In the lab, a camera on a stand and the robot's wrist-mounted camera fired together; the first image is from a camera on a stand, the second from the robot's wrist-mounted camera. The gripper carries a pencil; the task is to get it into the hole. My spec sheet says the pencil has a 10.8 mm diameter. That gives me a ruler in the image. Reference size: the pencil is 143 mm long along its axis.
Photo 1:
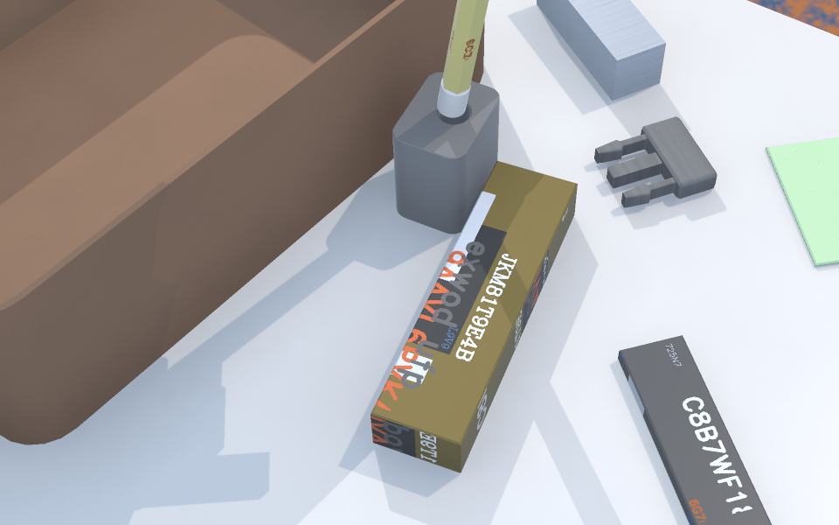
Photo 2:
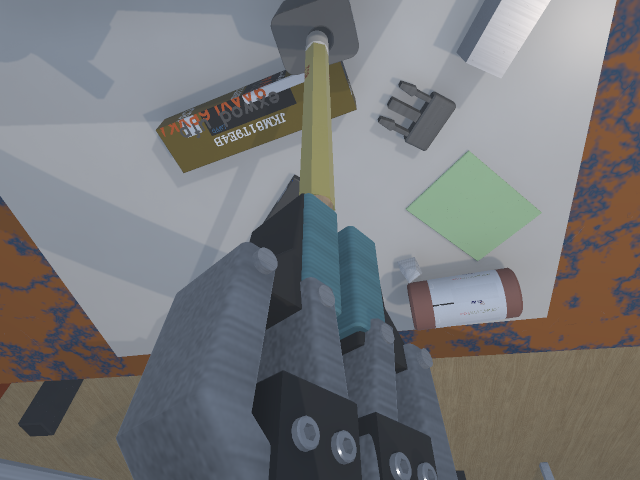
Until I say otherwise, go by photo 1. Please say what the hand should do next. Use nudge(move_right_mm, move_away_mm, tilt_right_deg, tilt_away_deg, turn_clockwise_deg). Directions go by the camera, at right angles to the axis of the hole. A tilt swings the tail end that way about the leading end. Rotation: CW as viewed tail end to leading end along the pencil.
nudge(1.2, 1.3, -8, 5, 0)
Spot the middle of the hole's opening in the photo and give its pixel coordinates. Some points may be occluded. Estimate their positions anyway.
(454, 111)
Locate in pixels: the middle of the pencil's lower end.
(451, 107)
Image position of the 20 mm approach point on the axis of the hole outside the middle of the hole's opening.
(454, 72)
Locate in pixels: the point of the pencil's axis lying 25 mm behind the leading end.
(460, 63)
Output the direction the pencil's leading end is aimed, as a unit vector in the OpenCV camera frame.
[-0.11, 0.54, 0.83]
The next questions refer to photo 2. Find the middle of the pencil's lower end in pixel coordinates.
(317, 41)
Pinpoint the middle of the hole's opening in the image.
(320, 39)
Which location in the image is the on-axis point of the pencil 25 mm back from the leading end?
(317, 63)
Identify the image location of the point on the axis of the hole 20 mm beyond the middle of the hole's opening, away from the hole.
(319, 49)
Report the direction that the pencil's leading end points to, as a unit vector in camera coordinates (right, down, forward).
[0.00, -0.72, 0.69]
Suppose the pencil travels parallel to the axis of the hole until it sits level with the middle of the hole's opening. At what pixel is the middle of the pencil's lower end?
(317, 39)
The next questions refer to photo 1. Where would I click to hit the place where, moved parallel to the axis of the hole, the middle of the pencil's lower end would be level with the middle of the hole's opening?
(451, 114)
